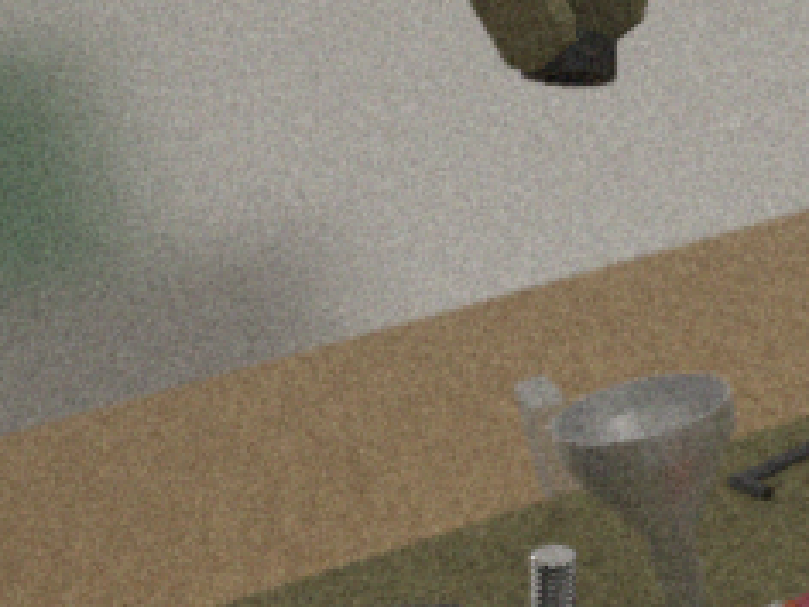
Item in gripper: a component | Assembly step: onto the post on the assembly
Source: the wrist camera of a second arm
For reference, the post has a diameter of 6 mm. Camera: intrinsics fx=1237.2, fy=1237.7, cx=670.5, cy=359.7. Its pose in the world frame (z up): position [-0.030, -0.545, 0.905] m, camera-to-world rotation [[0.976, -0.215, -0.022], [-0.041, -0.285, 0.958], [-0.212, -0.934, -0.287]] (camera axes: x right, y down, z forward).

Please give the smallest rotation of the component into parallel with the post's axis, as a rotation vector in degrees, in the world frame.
[12, -2, -3]

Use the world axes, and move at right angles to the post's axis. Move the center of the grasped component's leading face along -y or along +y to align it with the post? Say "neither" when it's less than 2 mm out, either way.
neither

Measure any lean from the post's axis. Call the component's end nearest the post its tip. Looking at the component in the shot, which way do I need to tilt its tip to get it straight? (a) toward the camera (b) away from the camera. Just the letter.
b

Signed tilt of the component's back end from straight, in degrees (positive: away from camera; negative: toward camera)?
+12°

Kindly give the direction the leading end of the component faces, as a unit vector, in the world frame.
[-0.26, -0.22, -0.94]
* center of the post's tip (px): (553,554)
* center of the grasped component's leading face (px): (568,80)
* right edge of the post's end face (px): (576,554)
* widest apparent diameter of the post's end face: 45 px
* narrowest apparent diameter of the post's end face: 19 px
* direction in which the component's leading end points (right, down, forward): [-0.05, 1.00, 0.06]
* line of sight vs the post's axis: 65°
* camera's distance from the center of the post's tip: 16.2 cm
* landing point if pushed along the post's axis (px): (566,551)
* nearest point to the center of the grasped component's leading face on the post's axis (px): (553,80)
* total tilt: 12°
